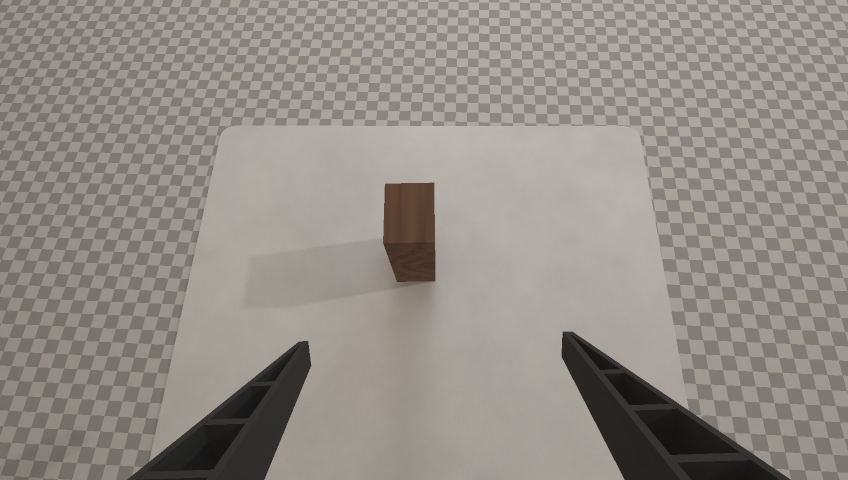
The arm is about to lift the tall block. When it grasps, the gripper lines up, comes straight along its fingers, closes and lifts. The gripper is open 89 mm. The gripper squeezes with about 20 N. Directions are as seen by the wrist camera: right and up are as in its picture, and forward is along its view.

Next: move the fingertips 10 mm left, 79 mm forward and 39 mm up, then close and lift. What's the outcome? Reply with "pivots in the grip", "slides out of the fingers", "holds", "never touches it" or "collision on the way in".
holds

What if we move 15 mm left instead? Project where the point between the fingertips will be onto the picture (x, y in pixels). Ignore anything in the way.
(392, 348)

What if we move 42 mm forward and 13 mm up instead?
(432, 296)

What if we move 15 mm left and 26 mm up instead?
(391, 274)

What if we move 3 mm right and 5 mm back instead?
(443, 352)

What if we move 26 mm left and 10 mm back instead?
(358, 357)

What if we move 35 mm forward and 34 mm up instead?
(433, 250)
